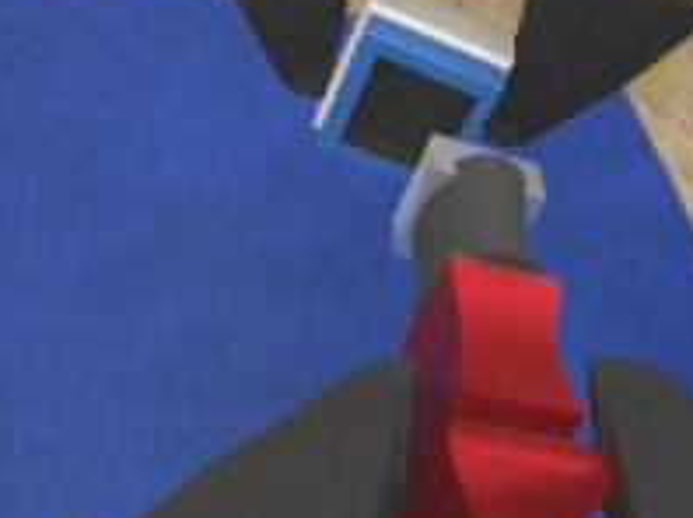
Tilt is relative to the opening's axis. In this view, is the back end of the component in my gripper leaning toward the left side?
No
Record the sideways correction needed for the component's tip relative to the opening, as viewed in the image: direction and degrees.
Right, 6°
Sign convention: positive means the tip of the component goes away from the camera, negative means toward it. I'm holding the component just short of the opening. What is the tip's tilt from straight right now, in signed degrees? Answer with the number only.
-4
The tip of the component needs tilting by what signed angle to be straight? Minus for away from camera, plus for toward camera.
-4°
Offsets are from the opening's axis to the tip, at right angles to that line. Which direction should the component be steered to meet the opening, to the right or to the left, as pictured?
It should be steered to the left.
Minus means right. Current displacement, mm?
-12 mm
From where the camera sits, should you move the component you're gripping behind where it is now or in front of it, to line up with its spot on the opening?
In front
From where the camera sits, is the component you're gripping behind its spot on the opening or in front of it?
Behind
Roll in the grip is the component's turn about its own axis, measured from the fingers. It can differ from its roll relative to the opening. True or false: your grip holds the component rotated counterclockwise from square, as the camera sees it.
False
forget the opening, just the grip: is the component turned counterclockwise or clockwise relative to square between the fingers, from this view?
clockwise
